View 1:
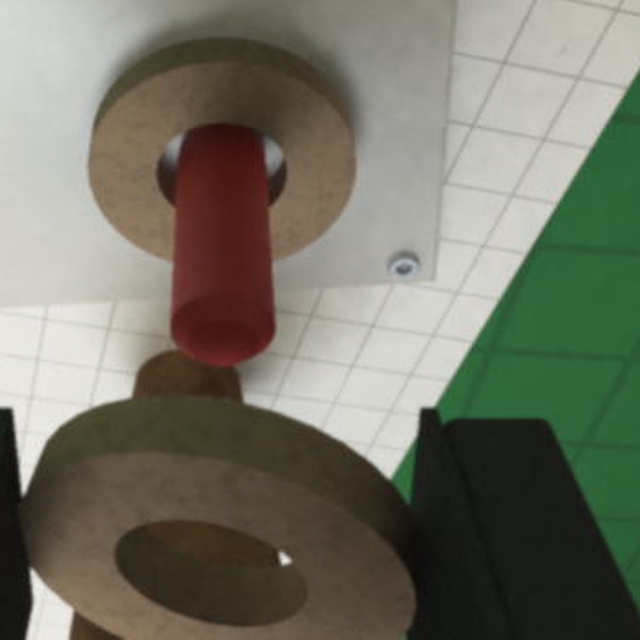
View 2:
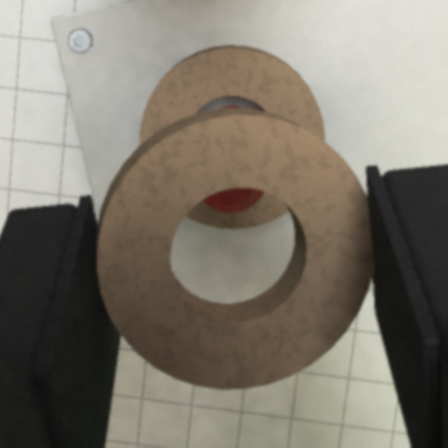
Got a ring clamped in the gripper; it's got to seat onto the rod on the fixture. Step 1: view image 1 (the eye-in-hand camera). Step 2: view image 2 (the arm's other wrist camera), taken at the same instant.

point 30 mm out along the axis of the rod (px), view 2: (227, 244)
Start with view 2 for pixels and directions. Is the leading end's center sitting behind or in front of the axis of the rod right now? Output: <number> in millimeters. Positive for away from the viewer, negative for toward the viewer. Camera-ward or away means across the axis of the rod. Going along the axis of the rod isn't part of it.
1.9
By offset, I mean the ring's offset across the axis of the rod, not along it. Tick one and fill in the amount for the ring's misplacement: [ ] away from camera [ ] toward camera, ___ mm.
Away from camera, 1.9 mm
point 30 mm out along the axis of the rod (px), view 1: (224, 598)
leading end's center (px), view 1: (222, 516)
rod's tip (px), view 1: (222, 343)
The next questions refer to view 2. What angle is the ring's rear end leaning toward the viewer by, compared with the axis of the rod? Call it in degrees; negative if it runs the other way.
2
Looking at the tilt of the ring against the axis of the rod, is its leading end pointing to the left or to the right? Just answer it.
left
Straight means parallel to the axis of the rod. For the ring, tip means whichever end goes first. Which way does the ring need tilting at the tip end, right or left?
Right
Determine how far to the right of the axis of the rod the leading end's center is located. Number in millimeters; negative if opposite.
0.4
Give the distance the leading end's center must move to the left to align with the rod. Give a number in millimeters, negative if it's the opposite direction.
0.4
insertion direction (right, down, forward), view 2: [0.08, -0.14, 0.99]
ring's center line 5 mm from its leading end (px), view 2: (237, 252)
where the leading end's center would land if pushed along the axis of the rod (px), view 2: (232, 192)
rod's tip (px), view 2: (229, 180)
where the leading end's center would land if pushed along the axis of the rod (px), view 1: (222, 331)
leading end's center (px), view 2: (230, 240)
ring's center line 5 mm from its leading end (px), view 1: (211, 565)
